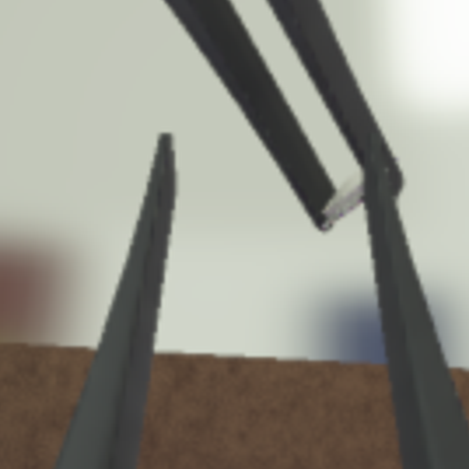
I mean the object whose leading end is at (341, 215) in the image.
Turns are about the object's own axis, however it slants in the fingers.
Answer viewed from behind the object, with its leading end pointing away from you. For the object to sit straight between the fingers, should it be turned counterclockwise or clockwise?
Counterclockwise
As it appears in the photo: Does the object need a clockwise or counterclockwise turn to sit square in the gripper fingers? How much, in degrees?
Clockwise, 14°
